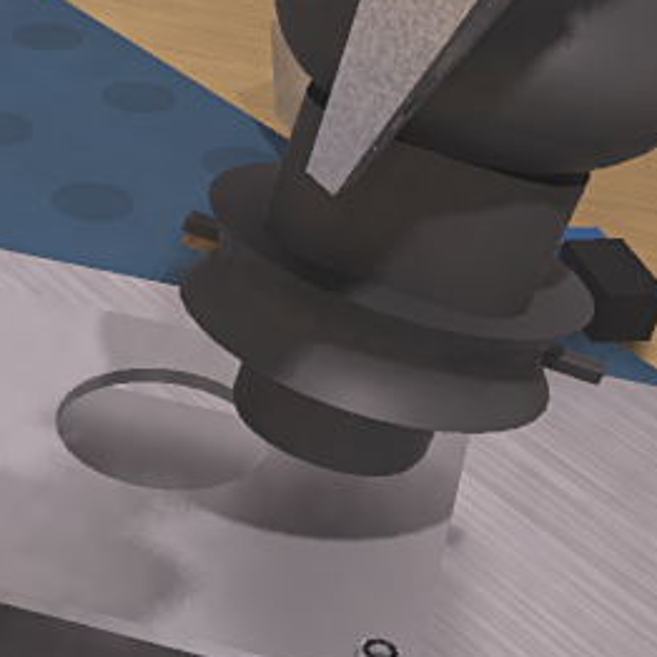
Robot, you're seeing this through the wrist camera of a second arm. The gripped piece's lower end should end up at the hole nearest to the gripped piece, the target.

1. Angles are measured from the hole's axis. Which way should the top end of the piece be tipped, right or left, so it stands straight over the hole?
It should be tipped left.

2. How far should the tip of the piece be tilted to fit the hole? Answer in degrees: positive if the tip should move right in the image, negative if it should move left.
+8.6°

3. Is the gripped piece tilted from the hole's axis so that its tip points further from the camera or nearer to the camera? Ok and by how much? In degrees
7.8° nearer

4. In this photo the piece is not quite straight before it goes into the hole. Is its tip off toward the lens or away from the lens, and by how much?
Toward the lens, 7.8°

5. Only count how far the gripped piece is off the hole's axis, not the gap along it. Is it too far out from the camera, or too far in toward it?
Too far in toward the camera, 7.9 mm.

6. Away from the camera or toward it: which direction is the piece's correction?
Away from the camera.

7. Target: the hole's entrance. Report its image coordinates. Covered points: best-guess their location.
[162, 426]

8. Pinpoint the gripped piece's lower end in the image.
[326, 425]

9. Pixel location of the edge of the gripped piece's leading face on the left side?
[234, 397]

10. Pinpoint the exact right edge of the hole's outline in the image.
[269, 443]

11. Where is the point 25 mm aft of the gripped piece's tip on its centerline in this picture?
[386, 276]

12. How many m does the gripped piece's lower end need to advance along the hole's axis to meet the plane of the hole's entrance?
0.0103 m

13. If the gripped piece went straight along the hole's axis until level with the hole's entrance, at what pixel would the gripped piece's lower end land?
[313, 478]
